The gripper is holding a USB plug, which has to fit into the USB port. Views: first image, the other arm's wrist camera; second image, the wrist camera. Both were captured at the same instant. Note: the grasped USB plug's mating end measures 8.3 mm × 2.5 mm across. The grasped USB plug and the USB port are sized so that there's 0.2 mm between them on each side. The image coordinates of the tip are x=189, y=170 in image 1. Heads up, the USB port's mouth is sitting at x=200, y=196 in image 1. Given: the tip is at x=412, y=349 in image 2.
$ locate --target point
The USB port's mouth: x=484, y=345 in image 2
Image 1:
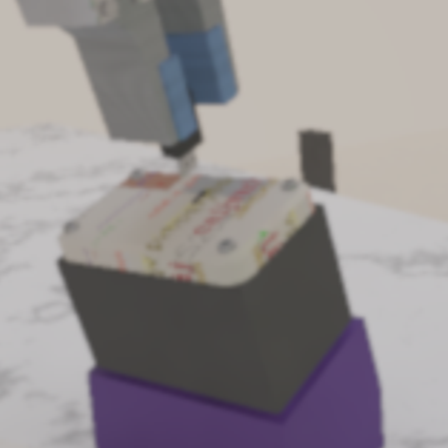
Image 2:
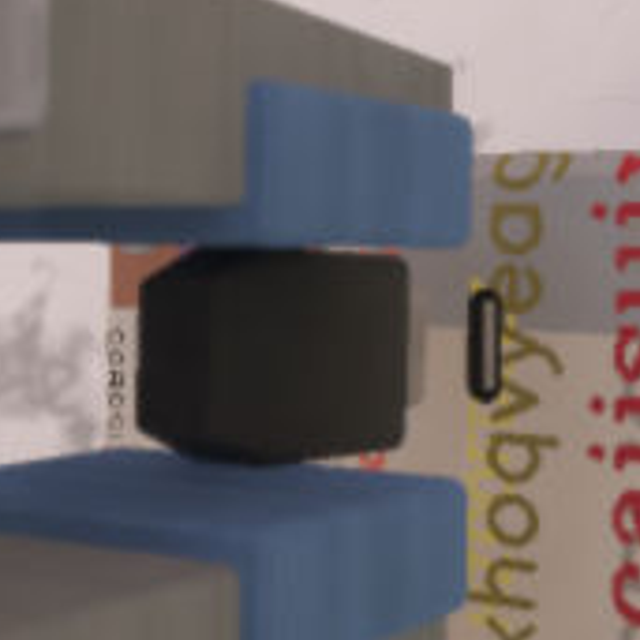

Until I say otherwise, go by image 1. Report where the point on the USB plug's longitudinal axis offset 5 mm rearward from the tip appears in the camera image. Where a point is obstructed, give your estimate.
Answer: x=185, y=155
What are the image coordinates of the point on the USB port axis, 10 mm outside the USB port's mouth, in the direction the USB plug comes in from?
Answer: x=191, y=167
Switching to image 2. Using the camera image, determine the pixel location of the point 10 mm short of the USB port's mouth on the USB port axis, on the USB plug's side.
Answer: x=419, y=351
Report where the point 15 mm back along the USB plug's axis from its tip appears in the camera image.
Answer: x=301, y=352
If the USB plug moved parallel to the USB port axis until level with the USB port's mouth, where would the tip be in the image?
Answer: x=468, y=344
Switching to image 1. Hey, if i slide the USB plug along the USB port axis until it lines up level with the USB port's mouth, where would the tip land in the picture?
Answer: x=197, y=196
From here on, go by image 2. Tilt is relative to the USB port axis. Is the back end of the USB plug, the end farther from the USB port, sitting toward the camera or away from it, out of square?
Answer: Toward the camera
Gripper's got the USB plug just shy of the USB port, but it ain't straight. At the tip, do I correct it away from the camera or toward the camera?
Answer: Toward
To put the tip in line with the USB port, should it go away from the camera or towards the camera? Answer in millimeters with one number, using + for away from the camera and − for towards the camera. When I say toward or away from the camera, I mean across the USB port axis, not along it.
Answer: -1
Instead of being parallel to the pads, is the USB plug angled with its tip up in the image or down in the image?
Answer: down
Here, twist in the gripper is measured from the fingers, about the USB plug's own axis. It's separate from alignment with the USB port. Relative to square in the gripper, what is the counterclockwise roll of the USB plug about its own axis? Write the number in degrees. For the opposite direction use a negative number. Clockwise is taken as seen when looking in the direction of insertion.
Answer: 0
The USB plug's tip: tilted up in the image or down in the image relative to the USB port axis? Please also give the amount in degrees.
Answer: 2° down
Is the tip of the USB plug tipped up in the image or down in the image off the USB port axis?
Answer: down
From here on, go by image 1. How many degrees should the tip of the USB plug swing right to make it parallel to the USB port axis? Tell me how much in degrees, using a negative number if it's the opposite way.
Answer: 2
